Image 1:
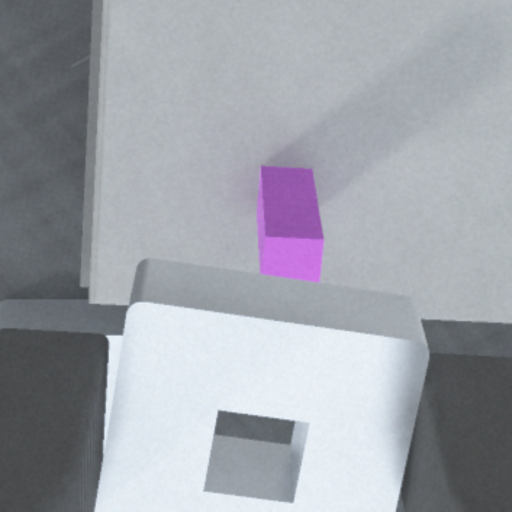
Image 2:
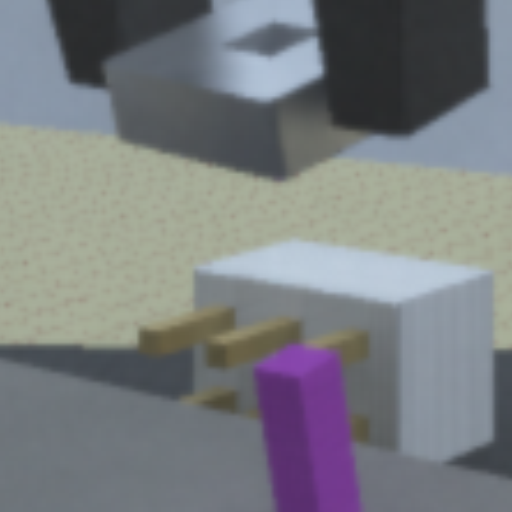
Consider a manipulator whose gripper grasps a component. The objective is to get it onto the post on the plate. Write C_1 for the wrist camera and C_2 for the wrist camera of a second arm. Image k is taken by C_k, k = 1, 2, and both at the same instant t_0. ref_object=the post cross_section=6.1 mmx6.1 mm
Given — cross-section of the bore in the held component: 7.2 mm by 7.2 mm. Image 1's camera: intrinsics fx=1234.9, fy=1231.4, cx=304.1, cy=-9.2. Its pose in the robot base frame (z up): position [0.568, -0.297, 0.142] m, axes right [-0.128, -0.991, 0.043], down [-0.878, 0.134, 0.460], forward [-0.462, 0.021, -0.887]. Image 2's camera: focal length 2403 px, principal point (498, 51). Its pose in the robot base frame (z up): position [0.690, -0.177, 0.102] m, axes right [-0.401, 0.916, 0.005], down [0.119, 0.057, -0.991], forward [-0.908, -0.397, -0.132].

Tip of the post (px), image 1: (292, 264)
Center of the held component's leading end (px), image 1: (255, 401)
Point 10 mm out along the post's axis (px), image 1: (297, 314)
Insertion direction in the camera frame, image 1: [-0.06, -0.27, 0.96]
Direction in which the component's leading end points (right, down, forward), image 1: [-0.04, -0.22, 0.97]
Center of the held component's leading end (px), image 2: (285, 117)
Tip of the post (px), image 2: (295, 359)
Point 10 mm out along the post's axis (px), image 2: (281, 266)
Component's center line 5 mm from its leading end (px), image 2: (276, 68)
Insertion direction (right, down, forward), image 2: [0.12, 0.95, 0.29]
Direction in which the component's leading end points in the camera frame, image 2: [0.12, 0.93, 0.34]
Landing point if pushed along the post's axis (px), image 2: (322, 372)
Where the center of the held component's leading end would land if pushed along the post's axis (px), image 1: (249, 252)
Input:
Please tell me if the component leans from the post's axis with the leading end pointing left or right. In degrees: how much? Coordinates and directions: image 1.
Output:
1 deg right
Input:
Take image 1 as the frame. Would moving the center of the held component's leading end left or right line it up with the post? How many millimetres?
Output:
4.3 mm right
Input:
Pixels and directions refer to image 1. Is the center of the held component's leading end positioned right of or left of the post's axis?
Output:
Left
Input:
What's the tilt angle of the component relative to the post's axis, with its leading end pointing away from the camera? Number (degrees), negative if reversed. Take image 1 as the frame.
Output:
3
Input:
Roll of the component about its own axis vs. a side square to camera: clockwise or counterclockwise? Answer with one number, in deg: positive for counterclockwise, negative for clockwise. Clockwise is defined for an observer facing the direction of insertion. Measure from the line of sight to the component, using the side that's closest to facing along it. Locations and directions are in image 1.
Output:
-10
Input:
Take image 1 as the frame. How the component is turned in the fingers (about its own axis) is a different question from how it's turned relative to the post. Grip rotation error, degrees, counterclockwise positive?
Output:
-5°
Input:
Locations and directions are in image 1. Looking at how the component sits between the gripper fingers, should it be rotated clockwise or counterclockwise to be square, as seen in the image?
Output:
Counterclockwise
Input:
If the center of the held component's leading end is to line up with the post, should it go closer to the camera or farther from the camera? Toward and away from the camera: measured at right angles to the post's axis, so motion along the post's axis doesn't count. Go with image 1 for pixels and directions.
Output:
Farther
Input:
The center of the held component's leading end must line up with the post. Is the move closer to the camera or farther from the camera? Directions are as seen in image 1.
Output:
Farther
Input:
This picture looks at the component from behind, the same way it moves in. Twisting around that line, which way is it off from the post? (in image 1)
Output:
Clockwise.
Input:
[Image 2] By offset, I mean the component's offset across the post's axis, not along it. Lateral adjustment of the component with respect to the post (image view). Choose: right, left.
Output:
Left
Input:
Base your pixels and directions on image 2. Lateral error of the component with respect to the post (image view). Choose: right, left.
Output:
Right
